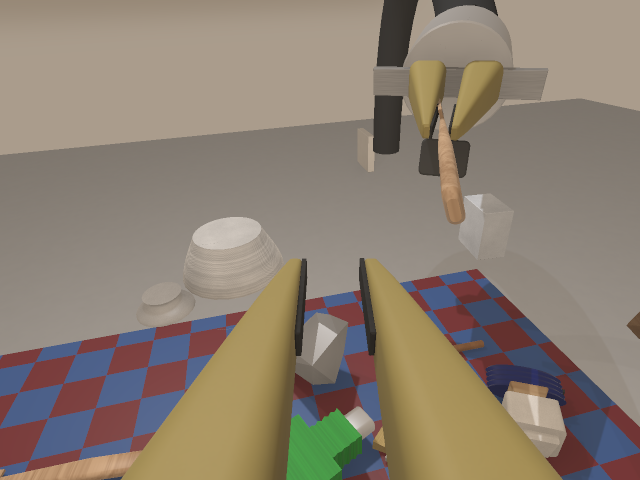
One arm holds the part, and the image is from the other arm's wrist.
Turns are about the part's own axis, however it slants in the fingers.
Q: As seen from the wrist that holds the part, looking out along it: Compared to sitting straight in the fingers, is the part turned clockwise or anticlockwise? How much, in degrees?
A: Clockwise, 18 degrees

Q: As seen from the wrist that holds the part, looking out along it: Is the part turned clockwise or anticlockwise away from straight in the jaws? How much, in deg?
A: Clockwise, 18 degrees

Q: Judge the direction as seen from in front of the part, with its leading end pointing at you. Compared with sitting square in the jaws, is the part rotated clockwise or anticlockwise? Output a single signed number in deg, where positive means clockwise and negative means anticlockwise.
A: -18
